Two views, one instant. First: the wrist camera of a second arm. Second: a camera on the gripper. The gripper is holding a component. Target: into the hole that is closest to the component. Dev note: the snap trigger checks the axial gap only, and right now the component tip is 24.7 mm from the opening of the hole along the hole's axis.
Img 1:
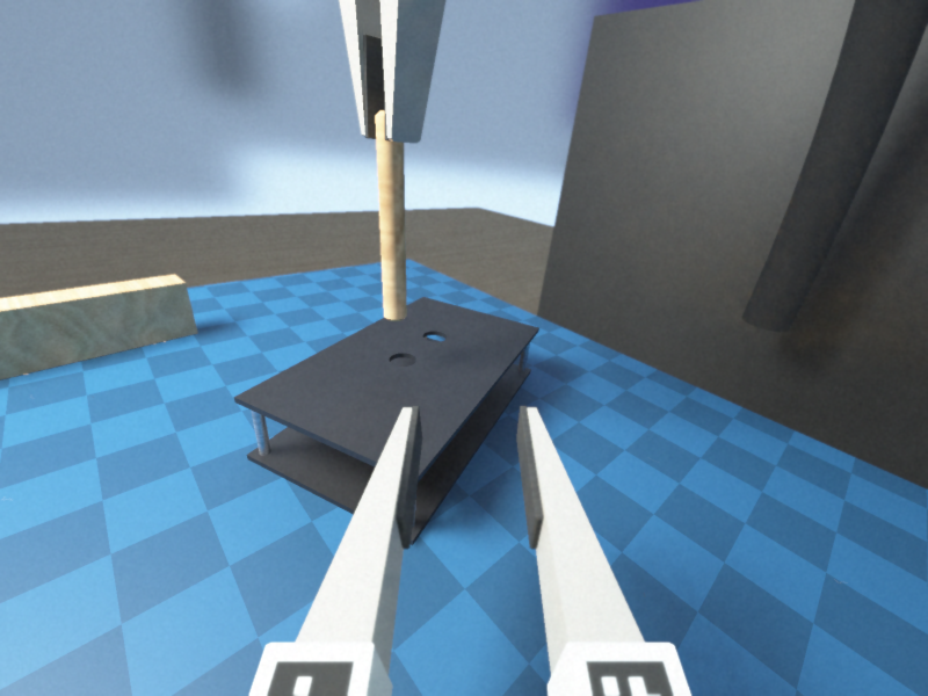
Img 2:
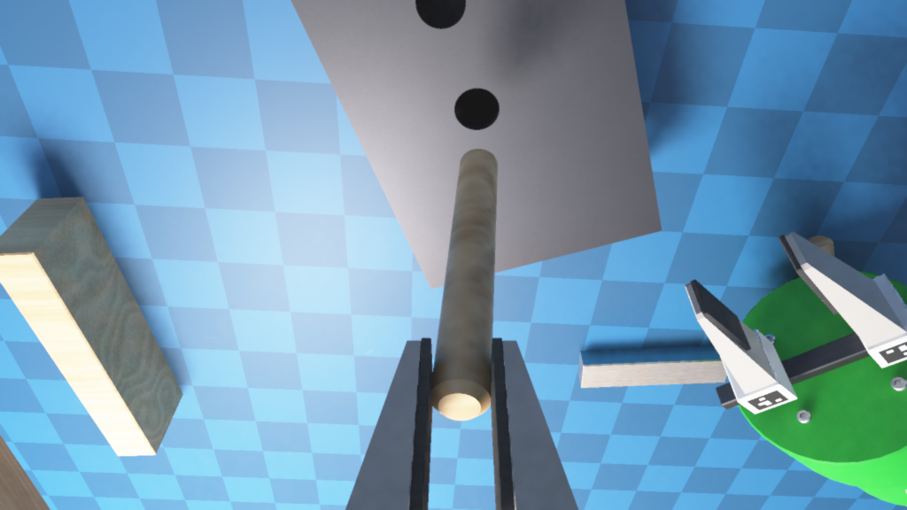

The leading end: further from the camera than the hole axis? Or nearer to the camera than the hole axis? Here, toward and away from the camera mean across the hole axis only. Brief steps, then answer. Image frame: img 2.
Img 2: leading end at [478, 162], hole at [476, 109]
Img 1: leading end at [395, 318], hole at [402, 359]
Let g be the gap along the axis, d the offset away from img 2's camera, and s the offset to the right in img 2
s ≈ -0.2 mm
In img 2 it looks 15.0 mm out along the axis: 0.42 g + 0.91 d = 15.0
In img 1 it looks 19.8 mm out along the axis: 0.87 g - 0.33 d - 0.37 s = 19.8
Solving: g = 24.6 mm, d = 5.1 mm
Answer: further
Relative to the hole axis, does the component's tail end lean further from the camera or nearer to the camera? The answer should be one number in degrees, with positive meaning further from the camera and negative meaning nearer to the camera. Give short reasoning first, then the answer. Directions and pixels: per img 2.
If it were straight, the component would be seen about 30° from end-on
It's seen about 30° from end-on
Its tail end leans 30 - 30 = 0°
Answer: 0
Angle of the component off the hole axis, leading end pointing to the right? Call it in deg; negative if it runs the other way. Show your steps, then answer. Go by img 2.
Leading end at [478, 162]
50 mm back along its center line: [470, 273]
If it were straight, that would be at [484, 274]
The difference has a component of 14.0 px to the left
At about 4.46 px/mm, that's 14.0 / 4.46 = 3.1 mm
Its tail end leans asin(3.1 / 50) = 4° that way, so its leading end points to the right
Answer: 4
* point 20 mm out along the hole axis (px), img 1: [403, 325]
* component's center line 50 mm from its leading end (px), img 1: [392, 210]
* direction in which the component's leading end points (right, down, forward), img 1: [-0.05, 0.90, 0.43]
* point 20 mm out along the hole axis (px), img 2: [478, 139]
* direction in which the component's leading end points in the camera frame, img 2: [0.06, -0.61, 0.79]
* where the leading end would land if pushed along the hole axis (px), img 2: [477, 124]
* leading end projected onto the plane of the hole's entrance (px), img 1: [395, 362]
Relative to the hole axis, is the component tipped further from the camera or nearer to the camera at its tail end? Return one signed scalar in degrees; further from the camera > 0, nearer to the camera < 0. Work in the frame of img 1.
3
